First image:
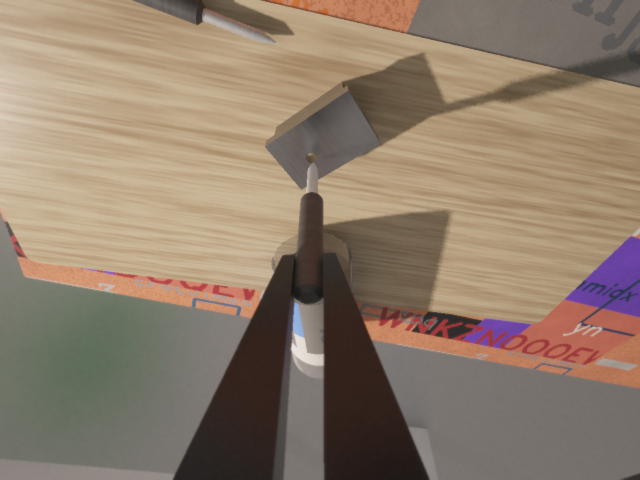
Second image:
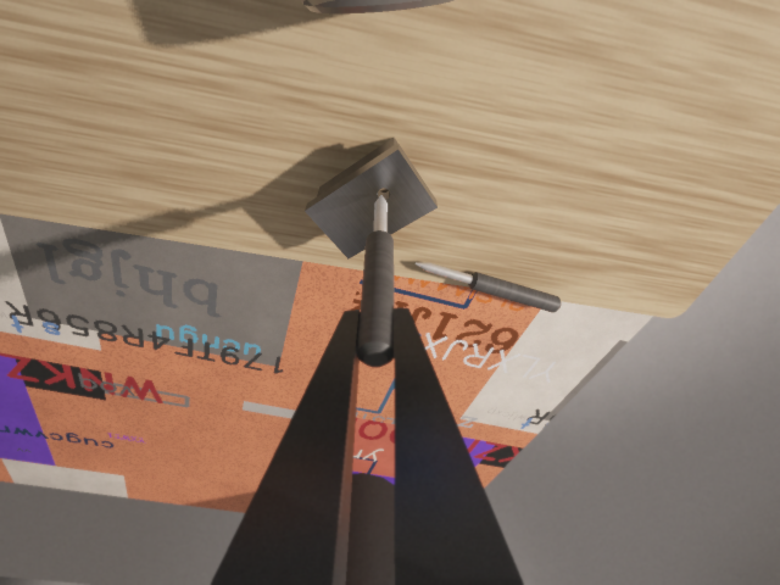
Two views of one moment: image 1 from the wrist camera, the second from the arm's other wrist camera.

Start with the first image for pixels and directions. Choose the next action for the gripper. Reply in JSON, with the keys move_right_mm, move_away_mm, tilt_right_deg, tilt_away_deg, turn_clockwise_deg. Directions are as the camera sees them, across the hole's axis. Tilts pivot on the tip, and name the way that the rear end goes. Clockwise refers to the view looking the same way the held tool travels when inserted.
{"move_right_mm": -1.1, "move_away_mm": -1.1, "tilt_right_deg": 0, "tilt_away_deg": 1, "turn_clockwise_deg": 0}
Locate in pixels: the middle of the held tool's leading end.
(313,163)
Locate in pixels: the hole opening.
(311,158)
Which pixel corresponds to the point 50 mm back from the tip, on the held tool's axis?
(311,217)
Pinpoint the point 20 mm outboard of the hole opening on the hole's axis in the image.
(310,177)
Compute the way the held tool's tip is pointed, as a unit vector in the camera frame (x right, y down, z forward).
[0.00, -0.65, 0.76]
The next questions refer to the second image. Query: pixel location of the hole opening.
(383,194)
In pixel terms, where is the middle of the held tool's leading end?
(381,195)
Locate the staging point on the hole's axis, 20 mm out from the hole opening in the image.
(383,216)
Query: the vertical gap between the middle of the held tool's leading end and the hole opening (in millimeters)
3.5 mm
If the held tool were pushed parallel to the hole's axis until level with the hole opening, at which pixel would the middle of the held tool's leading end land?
(381,191)
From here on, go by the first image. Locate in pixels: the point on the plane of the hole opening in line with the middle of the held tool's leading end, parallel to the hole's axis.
(313,159)
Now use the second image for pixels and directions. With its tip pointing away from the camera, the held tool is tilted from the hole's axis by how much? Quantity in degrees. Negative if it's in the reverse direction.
-1
